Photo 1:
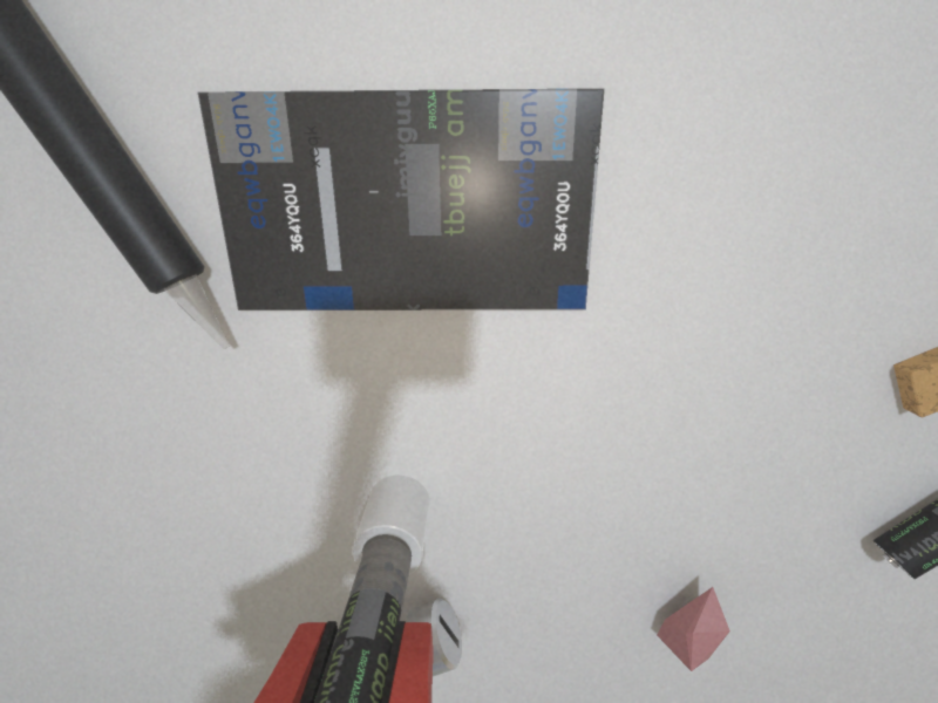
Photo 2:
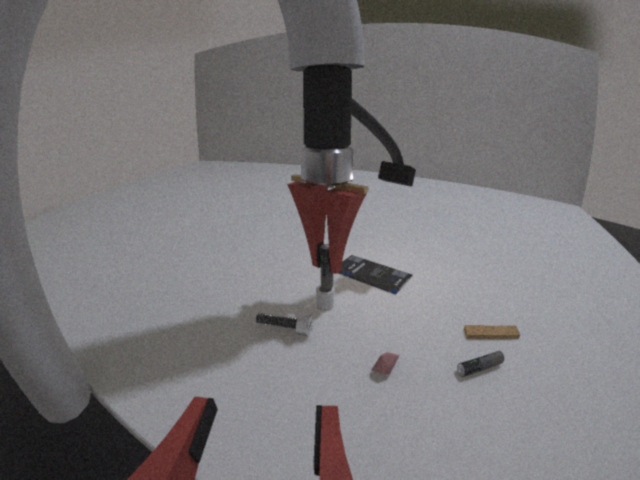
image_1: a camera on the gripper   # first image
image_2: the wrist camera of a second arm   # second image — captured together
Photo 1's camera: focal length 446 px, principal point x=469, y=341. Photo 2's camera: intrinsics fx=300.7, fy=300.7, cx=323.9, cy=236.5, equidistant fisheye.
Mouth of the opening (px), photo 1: x=386, y=554
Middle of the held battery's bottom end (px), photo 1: x=387, y=556
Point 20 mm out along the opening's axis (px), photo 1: x=372, y=614
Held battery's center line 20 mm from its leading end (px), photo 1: x=371, y=619
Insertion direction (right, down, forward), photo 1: [0.01, -0.33, 0.94]
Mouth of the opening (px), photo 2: x=325, y=288
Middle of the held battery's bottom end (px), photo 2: x=326, y=286
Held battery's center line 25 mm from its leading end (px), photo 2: x=326, y=267
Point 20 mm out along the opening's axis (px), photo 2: x=325, y=274
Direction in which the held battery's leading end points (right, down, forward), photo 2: [0.01, 0.92, 0.39]
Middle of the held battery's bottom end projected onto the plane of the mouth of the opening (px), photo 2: x=326, y=288
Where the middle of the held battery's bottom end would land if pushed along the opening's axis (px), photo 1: x=389, y=548
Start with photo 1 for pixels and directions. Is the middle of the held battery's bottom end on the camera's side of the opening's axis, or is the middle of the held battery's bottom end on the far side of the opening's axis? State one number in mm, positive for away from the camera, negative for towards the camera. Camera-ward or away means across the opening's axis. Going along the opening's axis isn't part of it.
-2
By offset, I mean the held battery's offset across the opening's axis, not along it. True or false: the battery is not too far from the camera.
True
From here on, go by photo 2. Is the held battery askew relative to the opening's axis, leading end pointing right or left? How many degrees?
1° right
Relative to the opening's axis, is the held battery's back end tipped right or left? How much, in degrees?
1° left
